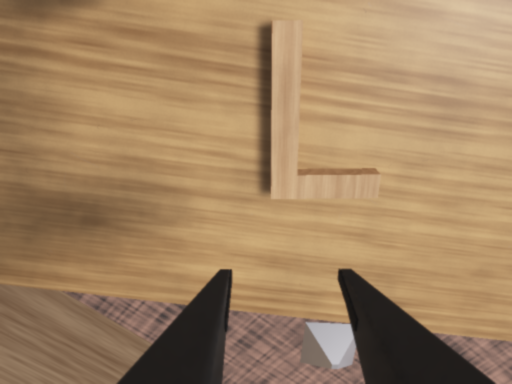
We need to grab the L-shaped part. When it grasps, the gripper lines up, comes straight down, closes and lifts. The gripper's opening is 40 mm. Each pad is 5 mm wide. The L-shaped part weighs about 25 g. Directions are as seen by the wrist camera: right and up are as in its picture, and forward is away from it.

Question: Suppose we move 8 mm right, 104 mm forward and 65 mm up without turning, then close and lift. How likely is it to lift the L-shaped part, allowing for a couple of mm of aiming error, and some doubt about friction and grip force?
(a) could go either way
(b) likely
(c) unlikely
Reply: a
